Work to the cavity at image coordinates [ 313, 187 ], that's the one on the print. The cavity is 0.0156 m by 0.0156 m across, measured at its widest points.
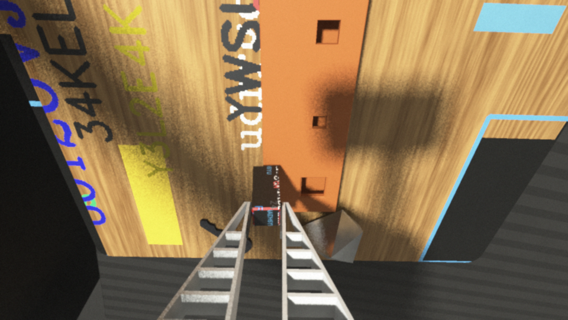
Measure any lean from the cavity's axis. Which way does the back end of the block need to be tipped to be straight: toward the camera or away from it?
The back end needs to be tipped toward the camera.
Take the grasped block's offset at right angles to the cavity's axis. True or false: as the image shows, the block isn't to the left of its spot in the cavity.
False
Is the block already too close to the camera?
Yes
